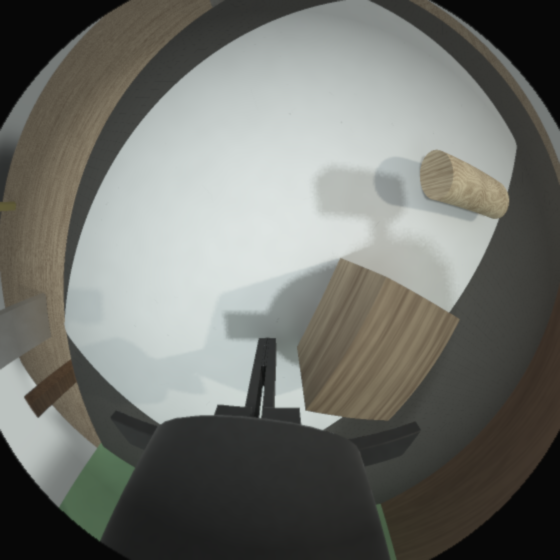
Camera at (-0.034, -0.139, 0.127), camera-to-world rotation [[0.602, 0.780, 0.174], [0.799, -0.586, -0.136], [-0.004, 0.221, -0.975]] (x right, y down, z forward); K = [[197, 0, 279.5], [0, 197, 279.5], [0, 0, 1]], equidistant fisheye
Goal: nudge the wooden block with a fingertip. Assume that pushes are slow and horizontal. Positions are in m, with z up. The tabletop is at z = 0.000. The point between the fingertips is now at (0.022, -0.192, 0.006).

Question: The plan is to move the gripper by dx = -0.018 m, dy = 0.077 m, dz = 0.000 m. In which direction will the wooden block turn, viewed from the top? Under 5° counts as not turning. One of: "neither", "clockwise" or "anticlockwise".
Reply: clockwise

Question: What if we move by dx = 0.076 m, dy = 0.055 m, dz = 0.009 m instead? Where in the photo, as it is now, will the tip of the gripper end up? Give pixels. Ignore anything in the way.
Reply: (380, 374)
